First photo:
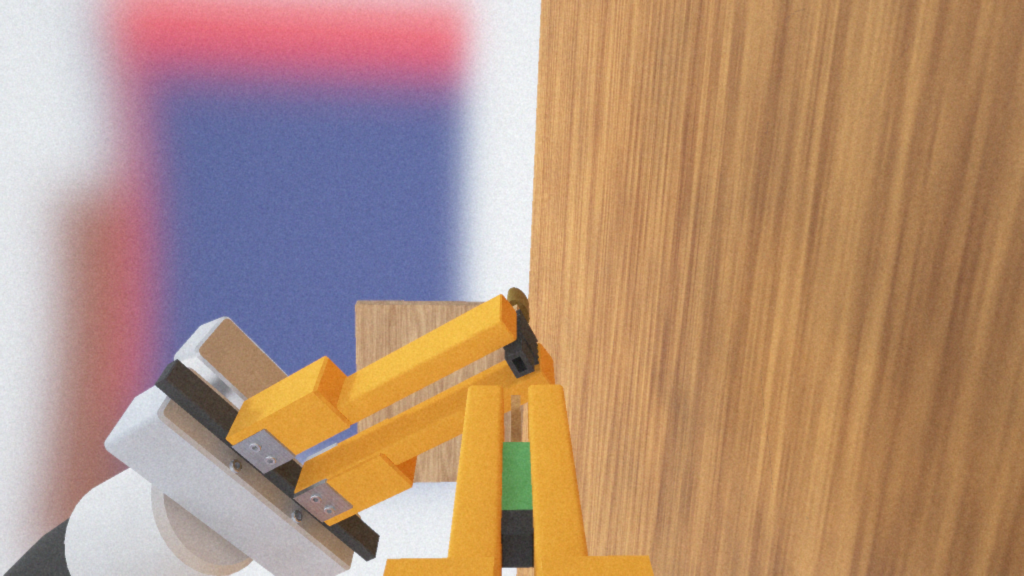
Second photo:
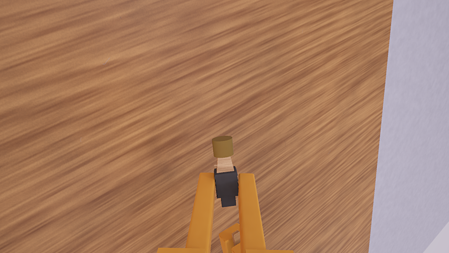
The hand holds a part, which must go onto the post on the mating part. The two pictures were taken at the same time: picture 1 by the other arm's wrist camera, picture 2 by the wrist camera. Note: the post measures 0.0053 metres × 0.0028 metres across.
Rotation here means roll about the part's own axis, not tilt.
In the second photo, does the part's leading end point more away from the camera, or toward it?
Away

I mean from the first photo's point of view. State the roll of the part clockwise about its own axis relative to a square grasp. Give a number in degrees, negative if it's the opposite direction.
6

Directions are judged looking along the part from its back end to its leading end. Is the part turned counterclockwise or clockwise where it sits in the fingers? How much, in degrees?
6° counterclockwise

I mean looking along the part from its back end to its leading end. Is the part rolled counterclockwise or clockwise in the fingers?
Counterclockwise
